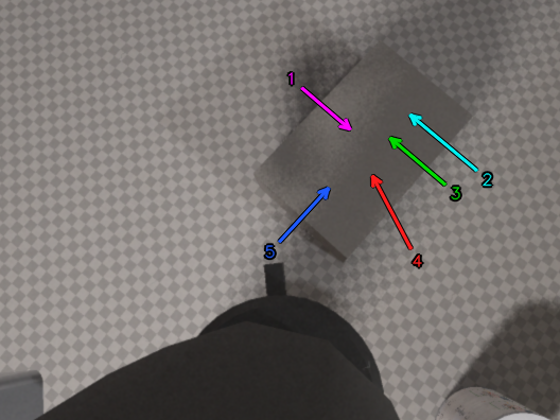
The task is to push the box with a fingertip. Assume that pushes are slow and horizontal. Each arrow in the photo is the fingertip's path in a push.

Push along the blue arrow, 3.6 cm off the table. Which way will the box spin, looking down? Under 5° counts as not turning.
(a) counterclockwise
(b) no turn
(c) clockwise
b
